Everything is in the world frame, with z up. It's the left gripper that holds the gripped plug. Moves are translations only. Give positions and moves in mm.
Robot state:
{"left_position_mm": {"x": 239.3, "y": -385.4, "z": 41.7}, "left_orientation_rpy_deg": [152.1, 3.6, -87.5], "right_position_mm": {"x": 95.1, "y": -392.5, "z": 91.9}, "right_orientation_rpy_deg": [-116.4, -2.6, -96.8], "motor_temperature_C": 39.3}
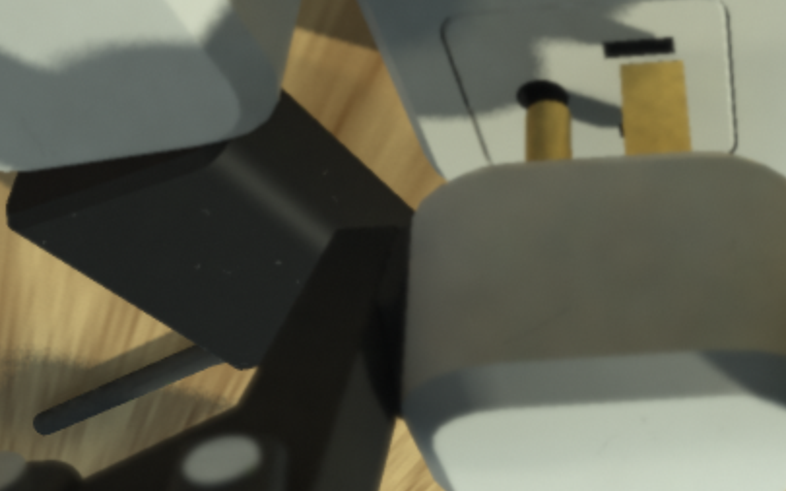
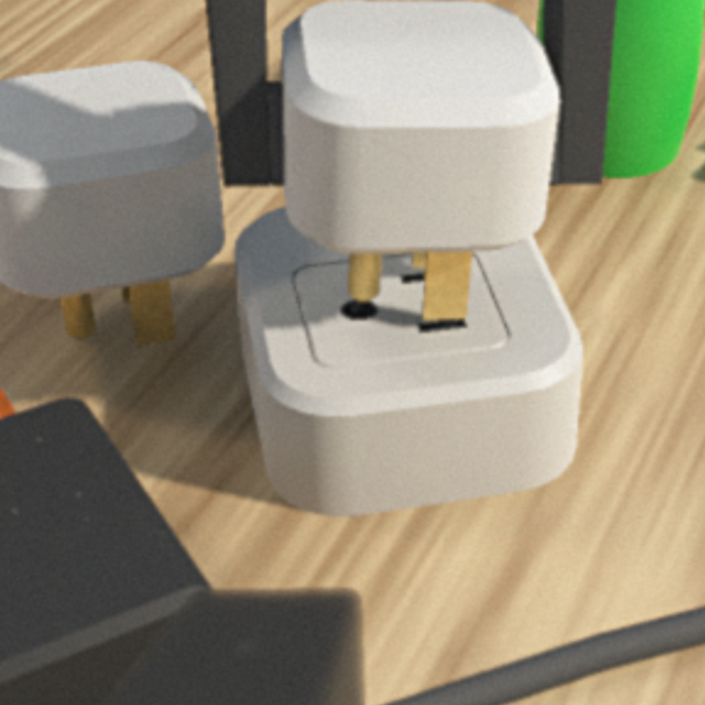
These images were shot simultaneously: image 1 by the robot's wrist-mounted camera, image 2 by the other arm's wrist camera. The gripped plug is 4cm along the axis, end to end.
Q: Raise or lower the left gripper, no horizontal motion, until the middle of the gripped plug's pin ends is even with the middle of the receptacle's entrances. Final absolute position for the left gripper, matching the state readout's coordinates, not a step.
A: {"x": 239.3, "y": -385.4, "z": 39.5}
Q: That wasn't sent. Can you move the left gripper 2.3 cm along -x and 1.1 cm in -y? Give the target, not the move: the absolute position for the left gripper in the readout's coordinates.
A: {"x": 216.3, "y": -396.4, "z": 41.7}
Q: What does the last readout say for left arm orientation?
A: [152.1, 3.6, -87.5]
